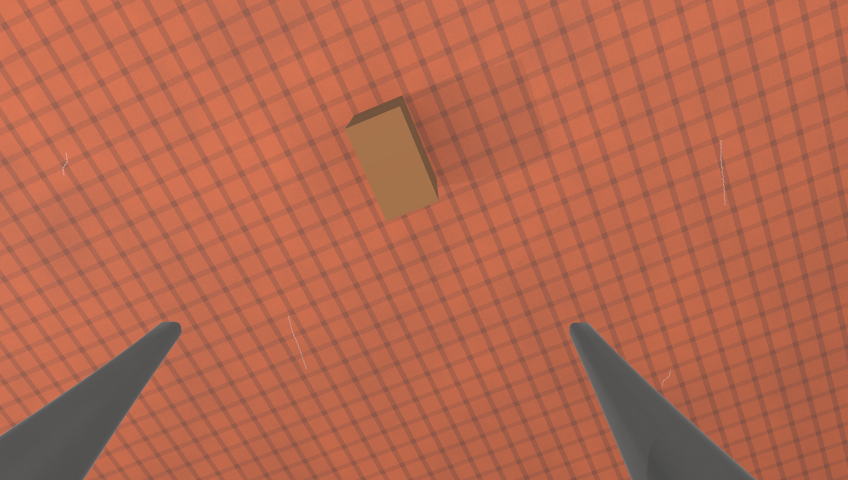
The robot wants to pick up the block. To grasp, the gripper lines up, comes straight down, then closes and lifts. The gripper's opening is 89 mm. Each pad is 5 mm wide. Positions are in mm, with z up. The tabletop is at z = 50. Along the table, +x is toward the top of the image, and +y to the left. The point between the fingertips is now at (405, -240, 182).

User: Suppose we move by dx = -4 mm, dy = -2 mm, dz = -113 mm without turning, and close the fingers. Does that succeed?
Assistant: No.

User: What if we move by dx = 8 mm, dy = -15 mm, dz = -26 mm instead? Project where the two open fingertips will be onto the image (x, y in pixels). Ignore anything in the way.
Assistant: (272, 253) and (606, 253)

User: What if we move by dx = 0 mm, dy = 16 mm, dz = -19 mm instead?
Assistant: (145, 293) and (489, 293)

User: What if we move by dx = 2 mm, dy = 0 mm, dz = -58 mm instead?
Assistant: (247, 235) and (527, 236)
